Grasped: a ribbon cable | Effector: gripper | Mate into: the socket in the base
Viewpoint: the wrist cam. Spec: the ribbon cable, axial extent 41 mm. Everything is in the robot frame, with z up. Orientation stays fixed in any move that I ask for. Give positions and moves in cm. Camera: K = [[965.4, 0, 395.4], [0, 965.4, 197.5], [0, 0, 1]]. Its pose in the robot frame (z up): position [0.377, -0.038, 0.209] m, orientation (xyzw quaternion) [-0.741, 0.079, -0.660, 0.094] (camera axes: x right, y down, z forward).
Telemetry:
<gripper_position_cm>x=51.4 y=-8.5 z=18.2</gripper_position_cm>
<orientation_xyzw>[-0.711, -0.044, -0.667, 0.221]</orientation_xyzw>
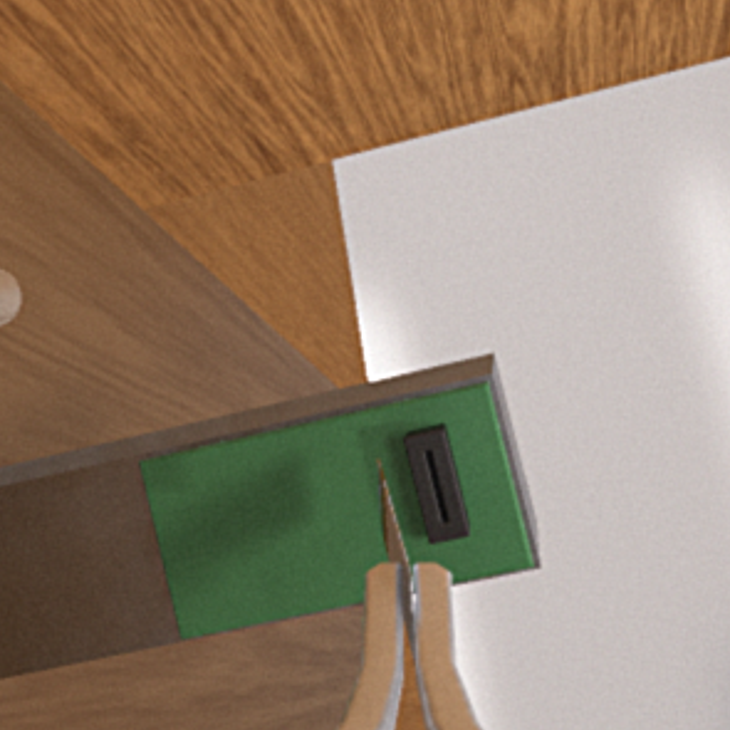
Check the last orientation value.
[-0.711, -0.044, -0.667, 0.221]

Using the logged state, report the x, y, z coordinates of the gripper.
x=51.4 y=-8.5 z=18.2

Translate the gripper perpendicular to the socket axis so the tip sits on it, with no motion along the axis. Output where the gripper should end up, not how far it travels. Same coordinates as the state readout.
x=51.4 y=-9.0 z=19.0

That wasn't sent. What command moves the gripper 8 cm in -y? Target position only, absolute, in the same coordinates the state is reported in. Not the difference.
x=51.4 y=-16.5 z=18.2
